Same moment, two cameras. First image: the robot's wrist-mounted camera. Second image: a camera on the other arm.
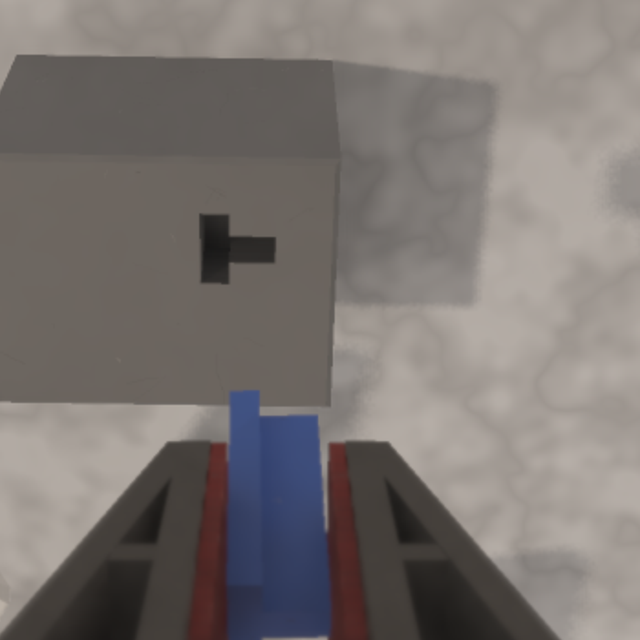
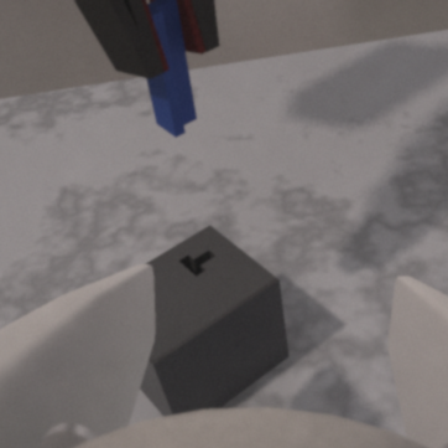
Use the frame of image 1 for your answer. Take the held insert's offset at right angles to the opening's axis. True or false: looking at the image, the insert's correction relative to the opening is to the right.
False

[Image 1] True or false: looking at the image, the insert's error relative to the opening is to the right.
True

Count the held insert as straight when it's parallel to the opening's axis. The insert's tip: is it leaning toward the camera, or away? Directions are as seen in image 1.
toward

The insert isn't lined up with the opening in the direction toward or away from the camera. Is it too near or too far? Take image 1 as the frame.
Too near
